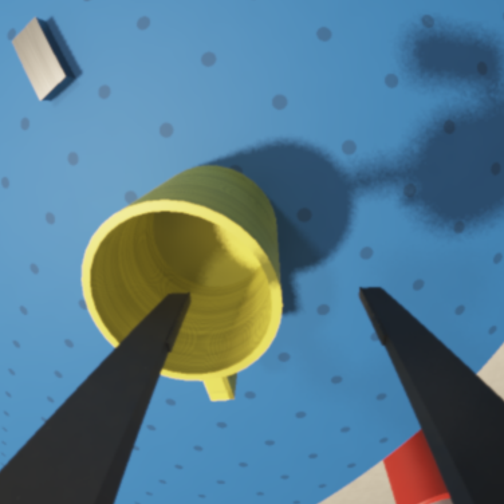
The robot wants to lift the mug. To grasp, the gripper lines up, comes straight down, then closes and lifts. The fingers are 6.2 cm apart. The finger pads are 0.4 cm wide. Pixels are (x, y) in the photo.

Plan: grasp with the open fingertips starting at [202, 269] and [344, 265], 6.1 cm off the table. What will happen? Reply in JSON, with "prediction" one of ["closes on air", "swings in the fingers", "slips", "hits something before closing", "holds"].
{"prediction": "holds"}
